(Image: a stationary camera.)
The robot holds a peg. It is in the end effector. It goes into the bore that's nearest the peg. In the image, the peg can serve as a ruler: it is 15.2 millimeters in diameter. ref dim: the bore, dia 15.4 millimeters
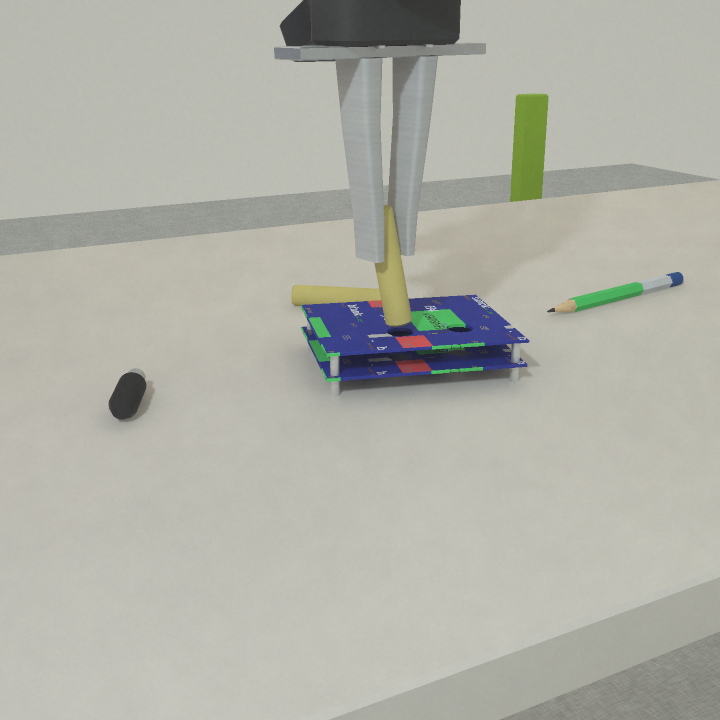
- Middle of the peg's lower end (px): (399,323)
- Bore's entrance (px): (400,332)
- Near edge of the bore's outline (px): (400,336)
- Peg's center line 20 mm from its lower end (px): (393,289)
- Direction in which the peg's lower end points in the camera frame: [0.19, 0.93, 0.33]
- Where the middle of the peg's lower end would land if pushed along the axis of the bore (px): (399,333)
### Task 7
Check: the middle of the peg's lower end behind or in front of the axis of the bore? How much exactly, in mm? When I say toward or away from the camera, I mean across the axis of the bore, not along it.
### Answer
In front, 1.9 mm
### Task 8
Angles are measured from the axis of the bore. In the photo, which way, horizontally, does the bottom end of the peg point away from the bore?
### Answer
Right
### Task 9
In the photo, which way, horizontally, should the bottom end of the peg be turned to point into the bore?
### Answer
Left
